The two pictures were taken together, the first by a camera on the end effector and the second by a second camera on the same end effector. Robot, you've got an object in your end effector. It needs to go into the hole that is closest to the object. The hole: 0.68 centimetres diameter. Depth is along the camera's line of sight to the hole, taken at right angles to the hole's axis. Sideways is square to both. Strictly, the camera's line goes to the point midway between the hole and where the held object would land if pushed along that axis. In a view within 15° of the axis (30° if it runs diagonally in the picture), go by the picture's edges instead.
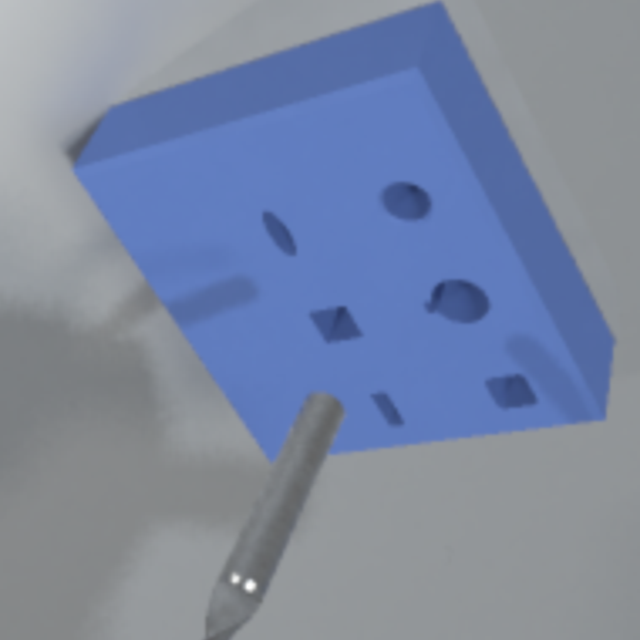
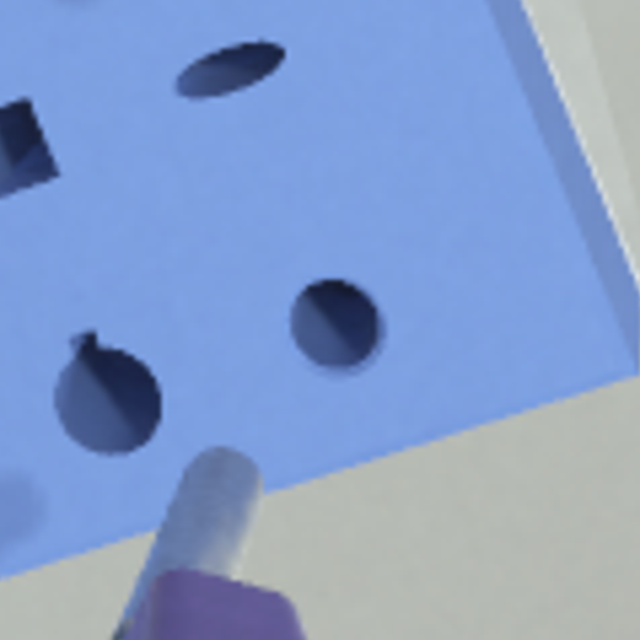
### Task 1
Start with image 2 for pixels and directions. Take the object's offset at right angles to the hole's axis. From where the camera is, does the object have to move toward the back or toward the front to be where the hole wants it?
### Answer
back

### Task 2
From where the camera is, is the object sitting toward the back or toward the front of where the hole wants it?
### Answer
front

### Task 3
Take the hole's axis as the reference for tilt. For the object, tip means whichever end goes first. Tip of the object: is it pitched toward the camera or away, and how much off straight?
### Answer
Away, 5.2°

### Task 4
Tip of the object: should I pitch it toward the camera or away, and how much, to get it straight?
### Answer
Toward, 5.2°

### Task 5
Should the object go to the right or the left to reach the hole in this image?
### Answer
The right

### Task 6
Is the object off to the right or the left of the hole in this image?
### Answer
The left

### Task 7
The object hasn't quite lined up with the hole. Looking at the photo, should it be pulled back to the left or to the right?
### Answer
It should be pulled back to the right.
